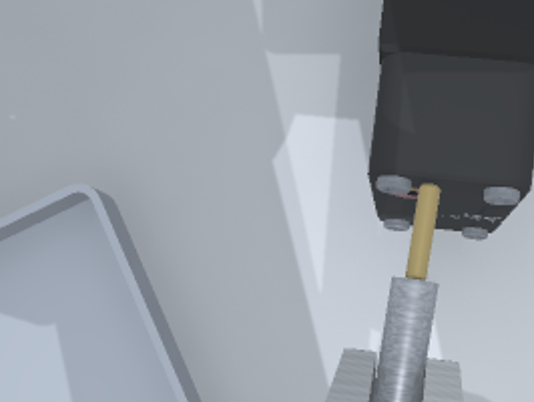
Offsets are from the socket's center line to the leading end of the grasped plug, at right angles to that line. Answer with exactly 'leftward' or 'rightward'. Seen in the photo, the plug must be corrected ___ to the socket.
leftward

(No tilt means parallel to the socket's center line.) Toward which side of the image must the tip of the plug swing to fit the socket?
Left

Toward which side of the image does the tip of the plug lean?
Right

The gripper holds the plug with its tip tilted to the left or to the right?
The tip is tilted to the right.

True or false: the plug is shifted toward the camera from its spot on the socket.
True

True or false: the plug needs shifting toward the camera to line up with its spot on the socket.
False
